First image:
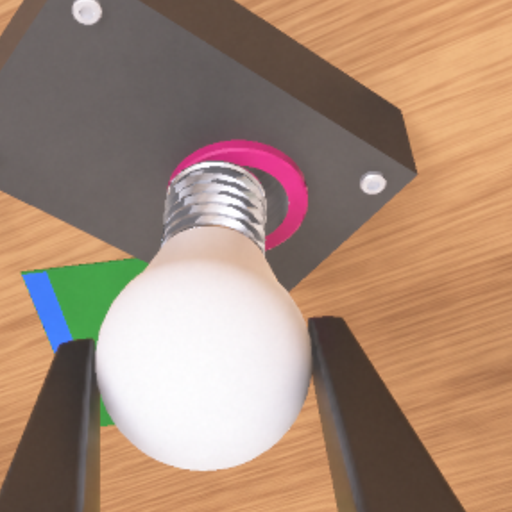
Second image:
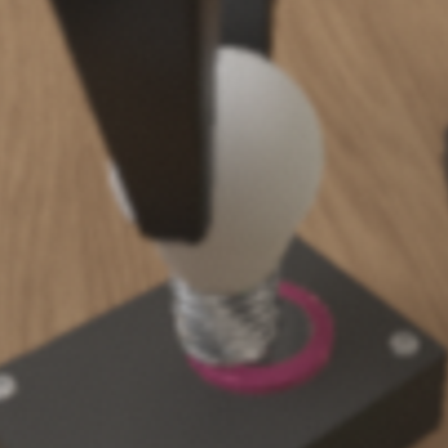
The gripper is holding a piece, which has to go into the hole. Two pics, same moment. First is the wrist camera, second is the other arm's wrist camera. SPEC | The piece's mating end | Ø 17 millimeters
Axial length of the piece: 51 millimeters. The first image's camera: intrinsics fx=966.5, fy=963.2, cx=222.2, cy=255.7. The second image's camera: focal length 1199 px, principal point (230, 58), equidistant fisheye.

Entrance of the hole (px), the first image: (237, 205)
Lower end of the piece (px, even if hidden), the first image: (216, 197)
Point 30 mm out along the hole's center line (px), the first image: (242, 335)
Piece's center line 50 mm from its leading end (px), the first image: (197, 442)
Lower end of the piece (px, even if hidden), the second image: (229, 329)
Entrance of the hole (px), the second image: (258, 328)
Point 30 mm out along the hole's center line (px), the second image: (254, 182)
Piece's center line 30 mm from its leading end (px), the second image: (218, 188)
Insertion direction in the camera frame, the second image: [0.04, 0.85, 0.52]
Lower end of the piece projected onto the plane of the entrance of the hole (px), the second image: (229, 339)
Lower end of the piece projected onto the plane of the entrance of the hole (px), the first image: (216, 188)

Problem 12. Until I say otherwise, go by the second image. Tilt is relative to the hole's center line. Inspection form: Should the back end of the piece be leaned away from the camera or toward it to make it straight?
The back end should be leaned 3° away from the camera.

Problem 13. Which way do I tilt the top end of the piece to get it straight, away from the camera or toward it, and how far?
Away from the camera, 3 degrees

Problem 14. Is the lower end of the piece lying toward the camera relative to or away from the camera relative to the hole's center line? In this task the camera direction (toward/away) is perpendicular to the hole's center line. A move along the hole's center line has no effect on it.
Toward
